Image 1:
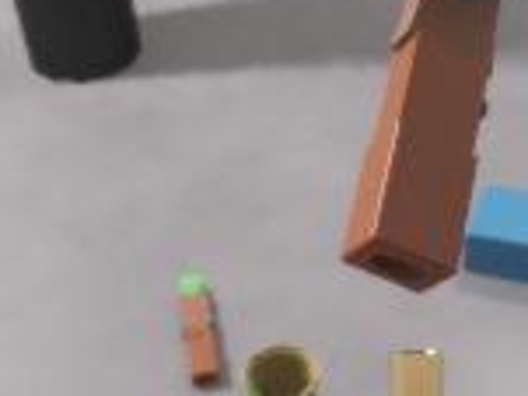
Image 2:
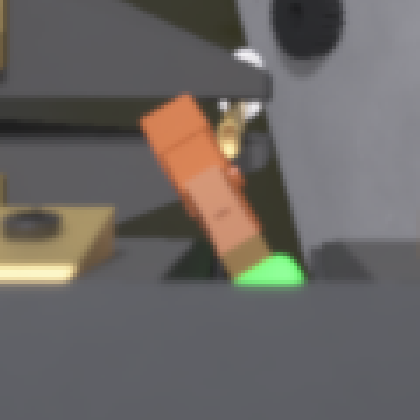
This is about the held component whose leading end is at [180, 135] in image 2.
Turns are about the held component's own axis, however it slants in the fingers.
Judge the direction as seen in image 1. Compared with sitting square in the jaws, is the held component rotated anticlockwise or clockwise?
Clockwise

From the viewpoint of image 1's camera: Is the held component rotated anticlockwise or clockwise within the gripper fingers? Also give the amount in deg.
27° clockwise

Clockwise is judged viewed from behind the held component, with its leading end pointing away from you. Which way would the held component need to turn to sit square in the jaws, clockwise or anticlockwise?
Clockwise
